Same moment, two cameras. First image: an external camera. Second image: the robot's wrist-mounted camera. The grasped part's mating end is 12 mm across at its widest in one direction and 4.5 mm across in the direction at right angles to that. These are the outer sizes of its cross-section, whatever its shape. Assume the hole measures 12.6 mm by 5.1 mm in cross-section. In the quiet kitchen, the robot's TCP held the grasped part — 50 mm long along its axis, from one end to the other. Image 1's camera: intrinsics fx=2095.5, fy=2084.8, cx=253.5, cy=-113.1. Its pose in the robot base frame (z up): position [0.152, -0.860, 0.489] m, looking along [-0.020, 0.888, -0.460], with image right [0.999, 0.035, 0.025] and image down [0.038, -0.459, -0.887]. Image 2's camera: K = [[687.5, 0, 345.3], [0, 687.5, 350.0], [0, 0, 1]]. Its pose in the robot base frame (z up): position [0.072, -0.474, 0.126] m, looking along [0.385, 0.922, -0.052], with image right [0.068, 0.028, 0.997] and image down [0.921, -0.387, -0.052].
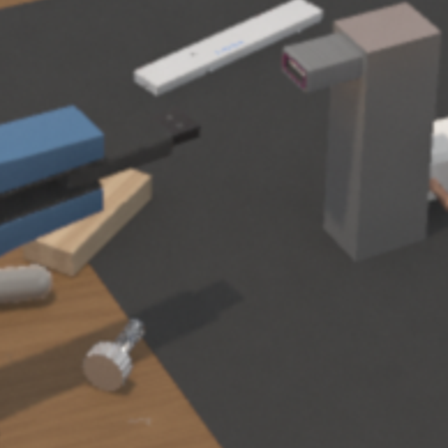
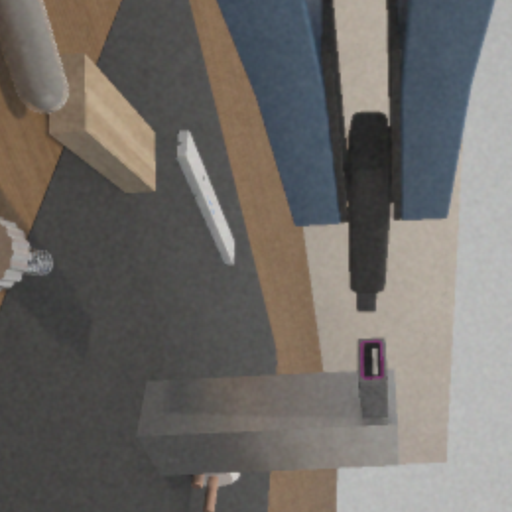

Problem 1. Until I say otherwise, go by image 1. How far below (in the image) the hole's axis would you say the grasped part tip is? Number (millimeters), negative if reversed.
6.9
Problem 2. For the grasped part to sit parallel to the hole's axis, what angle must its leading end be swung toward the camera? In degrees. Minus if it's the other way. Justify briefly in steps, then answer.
If it were straight, the grasped part would be seen about 67° from end-on
It's seen about 58° from end-on
Its tail end leans 67 - 58 = 9° toward the camera, so its leading end points away from the camera
Answer: 9
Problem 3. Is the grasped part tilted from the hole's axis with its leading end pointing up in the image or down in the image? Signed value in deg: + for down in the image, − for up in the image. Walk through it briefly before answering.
Leading end at (188, 122)
30 mm back along its center line: (109, 150)
If it were straight, that would be at (101, 146)
The difference has a component of 5.2 px down in the image
At about 3.3 px/mm, that's 5.2 / 3.3 = 1.6 mm
Its tail end leans asin(1.6 / 30) = 3° that way, so its leading end points up in the image
Answer: -3
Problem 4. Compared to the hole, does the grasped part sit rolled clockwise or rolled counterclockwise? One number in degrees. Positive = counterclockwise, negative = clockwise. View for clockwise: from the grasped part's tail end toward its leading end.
-1
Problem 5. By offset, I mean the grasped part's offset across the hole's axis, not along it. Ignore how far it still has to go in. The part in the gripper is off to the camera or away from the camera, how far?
To the camera, 9.3 mm.
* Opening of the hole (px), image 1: (294, 70)
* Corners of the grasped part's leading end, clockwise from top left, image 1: (177, 107), (201, 125), (200, 137), (177, 119)
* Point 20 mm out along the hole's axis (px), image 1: (240, 85)
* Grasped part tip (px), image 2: (366, 291)
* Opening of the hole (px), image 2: (371, 359)
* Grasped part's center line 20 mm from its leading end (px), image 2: (367, 241)
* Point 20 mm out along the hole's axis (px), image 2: (368, 317)
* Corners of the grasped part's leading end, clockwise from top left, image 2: (356, 270), (374, 269), (376, 312), (356, 312)
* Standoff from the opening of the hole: 44.3 mm
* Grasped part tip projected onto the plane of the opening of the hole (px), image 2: (373, 391)
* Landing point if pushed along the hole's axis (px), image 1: (312, 87)
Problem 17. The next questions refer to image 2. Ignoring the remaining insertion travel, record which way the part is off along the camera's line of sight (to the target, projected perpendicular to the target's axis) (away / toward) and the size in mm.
Toward, 11.6 mm
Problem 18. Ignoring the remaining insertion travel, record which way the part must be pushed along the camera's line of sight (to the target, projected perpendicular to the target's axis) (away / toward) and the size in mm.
Away, 11.6 mm
